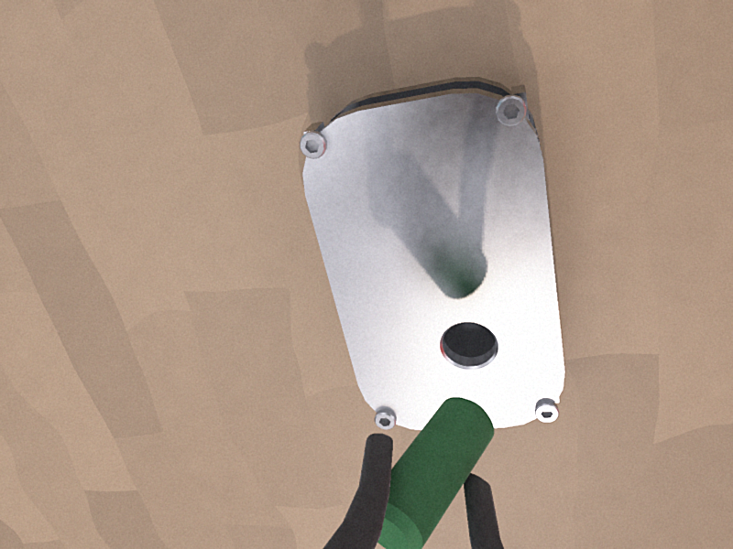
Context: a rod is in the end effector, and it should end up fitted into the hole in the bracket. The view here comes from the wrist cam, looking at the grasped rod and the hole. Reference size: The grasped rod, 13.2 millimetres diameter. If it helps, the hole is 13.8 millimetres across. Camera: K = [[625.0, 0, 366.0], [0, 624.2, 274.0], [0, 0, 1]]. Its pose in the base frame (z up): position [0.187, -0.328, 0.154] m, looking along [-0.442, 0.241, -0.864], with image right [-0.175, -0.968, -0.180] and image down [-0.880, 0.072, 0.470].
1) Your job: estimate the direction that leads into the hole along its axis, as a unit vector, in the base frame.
[0.00, 0.00, -1.00]
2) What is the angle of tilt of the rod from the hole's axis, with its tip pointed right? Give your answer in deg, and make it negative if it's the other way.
23
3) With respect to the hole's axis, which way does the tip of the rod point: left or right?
right
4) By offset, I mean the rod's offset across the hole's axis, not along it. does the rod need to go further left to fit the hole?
yes
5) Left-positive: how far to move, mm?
1 mm
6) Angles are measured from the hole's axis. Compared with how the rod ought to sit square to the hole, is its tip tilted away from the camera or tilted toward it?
Toward it
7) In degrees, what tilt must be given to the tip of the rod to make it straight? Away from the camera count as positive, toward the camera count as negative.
+5°
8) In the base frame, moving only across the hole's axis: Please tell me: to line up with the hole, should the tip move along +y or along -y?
+y
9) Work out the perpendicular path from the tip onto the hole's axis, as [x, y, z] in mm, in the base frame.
[1.1, 1.2, 0.0]
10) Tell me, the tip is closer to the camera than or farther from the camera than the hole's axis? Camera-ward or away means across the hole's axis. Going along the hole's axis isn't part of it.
farther
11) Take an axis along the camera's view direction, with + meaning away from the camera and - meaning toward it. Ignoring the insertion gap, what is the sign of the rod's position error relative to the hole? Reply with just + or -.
+
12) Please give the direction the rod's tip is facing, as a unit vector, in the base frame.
[0.01, -0.40, -0.91]
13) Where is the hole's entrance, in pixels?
(468, 346)
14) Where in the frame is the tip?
(470, 415)
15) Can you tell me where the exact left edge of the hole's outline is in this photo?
(442, 344)
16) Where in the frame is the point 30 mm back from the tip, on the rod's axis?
(401, 513)
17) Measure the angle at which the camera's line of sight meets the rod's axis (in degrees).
50 degrees
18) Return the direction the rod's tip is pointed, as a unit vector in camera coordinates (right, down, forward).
[0.55, -0.47, 0.69]
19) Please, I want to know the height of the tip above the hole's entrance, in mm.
26 mm
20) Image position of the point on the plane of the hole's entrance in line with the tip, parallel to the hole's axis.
(474, 349)
